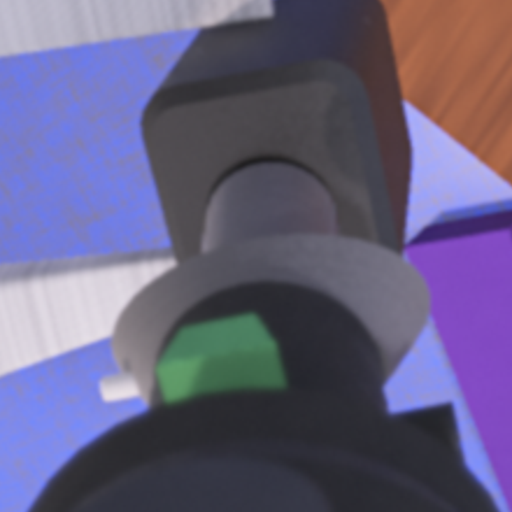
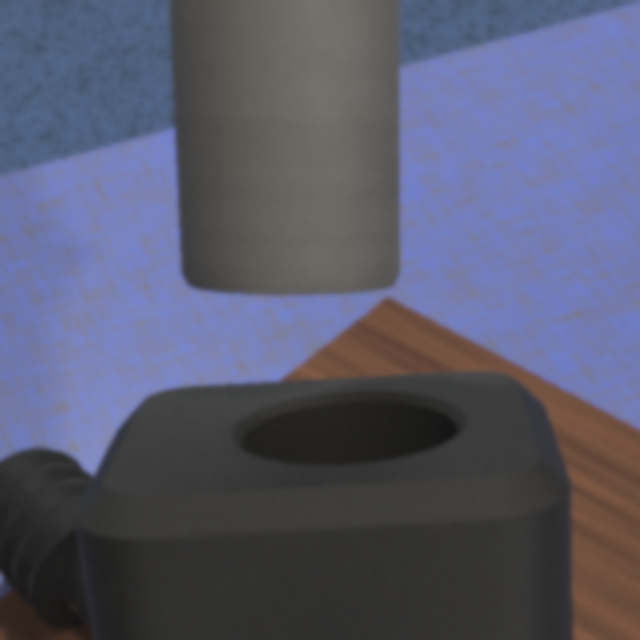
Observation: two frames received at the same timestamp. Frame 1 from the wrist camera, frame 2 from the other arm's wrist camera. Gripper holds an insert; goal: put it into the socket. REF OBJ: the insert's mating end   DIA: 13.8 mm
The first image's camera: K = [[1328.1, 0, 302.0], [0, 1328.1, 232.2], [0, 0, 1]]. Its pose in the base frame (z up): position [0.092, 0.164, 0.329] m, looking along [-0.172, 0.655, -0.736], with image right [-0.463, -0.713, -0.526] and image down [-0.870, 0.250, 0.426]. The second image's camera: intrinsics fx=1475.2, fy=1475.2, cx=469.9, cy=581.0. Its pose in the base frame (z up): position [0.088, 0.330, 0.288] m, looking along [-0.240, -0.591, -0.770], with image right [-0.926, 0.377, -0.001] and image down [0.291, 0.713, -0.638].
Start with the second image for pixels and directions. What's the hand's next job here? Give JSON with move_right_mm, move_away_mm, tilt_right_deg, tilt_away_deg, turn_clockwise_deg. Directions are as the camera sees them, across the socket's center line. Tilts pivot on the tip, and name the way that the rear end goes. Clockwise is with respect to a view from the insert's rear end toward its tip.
{"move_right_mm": 2.9, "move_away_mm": -2.0, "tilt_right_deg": -4, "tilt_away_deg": -6, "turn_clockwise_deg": 0}
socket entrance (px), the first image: (273, 217)
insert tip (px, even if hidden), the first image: (271, 220)
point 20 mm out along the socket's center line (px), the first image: (246, 293)
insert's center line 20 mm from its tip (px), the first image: (270, 310)
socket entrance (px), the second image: (349, 425)
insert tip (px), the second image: (291, 283)
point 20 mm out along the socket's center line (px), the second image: (324, 105)
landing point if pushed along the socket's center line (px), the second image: (304, 419)
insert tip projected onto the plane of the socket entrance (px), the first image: (282, 189)

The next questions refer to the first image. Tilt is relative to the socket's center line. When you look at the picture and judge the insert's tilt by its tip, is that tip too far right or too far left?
The tip is too far left.

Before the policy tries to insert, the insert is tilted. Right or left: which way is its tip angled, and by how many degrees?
Left, 7 degrees
